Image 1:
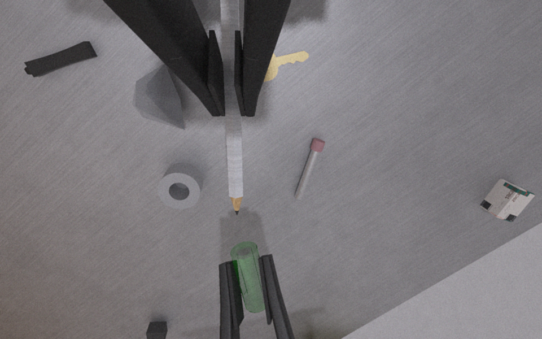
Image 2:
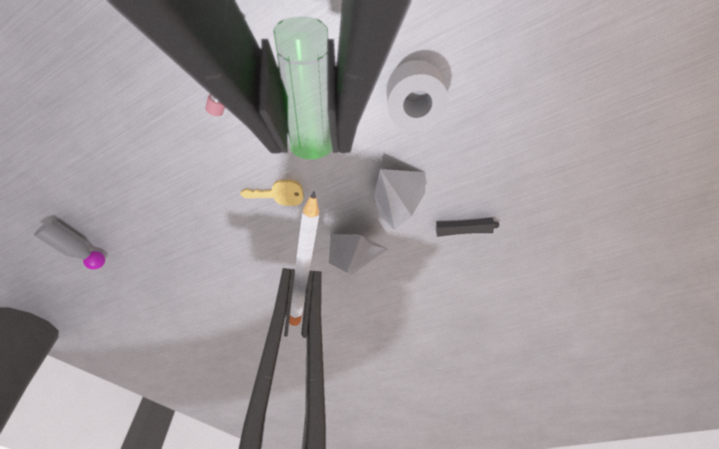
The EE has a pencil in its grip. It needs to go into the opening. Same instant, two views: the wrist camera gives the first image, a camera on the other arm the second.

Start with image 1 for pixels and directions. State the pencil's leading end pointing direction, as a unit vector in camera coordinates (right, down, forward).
[-0.01, 0.93, 0.35]

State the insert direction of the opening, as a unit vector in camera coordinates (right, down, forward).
[0.17, 0.91, 0.37]

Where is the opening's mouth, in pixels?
(243, 249)

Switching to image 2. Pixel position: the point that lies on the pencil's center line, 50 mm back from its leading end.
(304, 257)

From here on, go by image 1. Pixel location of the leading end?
(237, 214)

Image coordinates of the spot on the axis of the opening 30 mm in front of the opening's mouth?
(233, 208)

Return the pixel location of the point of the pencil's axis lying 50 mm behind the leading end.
(234, 131)

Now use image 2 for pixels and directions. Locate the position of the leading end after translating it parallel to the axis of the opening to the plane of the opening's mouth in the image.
(309, 145)

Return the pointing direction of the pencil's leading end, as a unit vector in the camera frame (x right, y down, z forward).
[0.20, -0.66, -0.73]

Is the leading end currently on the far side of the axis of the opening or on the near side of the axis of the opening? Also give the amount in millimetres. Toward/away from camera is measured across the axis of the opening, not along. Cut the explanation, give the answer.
far side, 0.9 mm

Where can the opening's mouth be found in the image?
(311, 146)

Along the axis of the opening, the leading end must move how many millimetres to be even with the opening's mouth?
25.2 mm

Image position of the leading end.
(313, 191)

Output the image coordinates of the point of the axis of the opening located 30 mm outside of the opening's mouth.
(317, 200)

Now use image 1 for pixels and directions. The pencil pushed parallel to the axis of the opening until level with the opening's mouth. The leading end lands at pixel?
(245, 248)

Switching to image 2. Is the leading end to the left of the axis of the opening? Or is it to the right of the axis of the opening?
left

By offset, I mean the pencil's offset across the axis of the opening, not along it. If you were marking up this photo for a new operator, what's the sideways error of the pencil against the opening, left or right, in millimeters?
Left, 1.1 mm

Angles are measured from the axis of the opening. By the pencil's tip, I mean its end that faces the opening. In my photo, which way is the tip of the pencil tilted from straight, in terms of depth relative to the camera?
Toward the camera

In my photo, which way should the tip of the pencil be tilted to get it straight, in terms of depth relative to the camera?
Away from the camera
